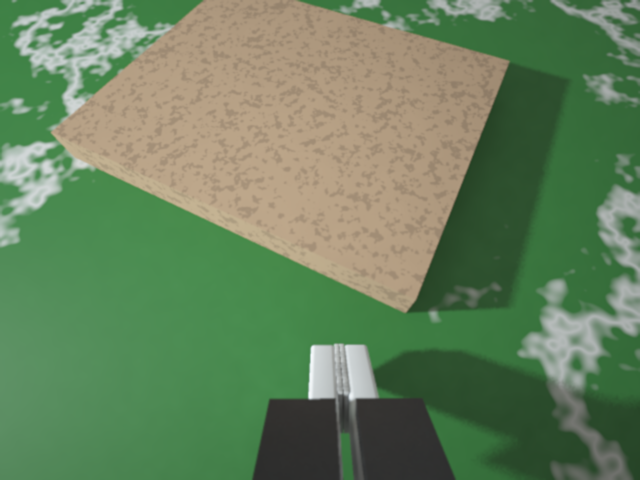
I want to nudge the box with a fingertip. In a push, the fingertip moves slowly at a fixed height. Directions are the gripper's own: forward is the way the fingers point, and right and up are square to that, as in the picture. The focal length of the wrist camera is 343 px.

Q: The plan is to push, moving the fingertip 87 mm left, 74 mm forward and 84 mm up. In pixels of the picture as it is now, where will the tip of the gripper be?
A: (176, 150)

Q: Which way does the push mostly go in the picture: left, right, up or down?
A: up

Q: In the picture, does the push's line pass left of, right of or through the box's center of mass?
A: Left of it

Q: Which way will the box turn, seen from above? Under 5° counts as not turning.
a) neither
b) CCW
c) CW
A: c
